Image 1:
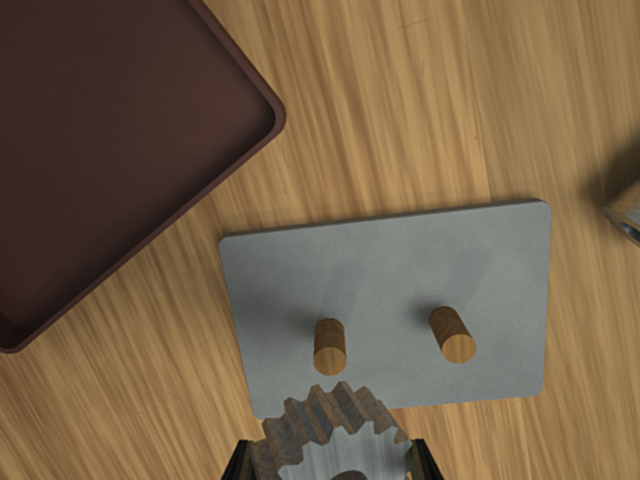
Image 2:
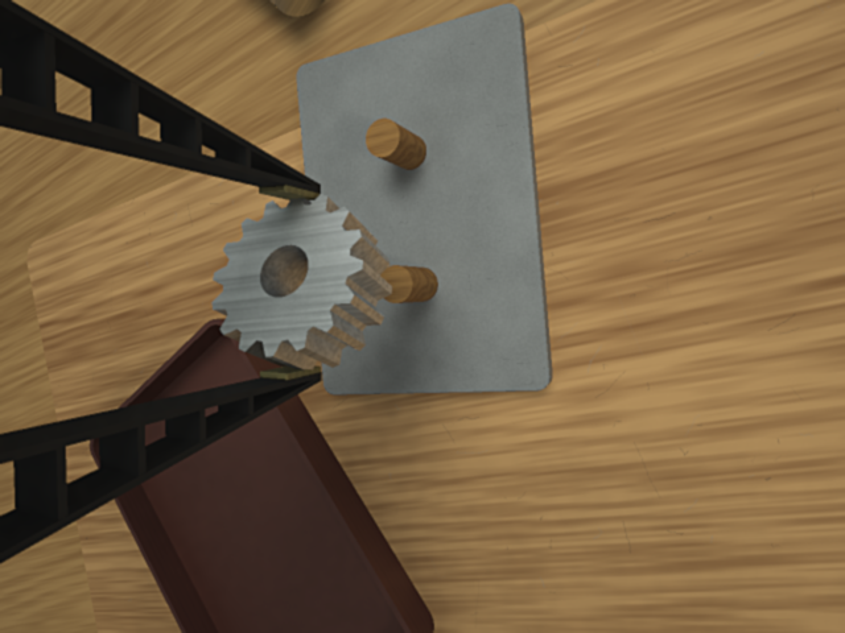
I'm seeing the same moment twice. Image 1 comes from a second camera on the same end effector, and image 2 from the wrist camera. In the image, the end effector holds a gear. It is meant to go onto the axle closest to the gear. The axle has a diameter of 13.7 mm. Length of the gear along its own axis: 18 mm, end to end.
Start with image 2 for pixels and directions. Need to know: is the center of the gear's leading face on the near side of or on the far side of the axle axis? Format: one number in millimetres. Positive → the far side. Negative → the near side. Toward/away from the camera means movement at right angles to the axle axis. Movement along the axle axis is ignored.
1.5
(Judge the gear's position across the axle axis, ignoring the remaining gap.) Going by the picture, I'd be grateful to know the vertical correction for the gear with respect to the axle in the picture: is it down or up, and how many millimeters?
Up, 3.0 mm
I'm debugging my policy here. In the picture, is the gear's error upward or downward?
Downward
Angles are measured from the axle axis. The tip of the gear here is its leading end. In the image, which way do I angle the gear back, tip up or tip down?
Tip up
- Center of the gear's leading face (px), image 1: (321, 445)
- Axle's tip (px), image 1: (329, 361)
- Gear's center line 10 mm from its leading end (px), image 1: (333, 470)
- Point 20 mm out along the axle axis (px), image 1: (330, 393)
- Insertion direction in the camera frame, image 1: [0.01, -0.32, 0.95]
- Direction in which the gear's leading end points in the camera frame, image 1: [-0.35, -0.31, 0.89]
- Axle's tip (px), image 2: (395, 284)
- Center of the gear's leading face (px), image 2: (319, 294)
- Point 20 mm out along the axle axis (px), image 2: (367, 284)
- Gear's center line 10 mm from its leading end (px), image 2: (299, 281)
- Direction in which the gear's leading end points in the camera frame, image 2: [0.36, 0.31, 0.88]
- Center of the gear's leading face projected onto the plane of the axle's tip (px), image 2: (391, 292)
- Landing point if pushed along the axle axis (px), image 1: (322, 358)
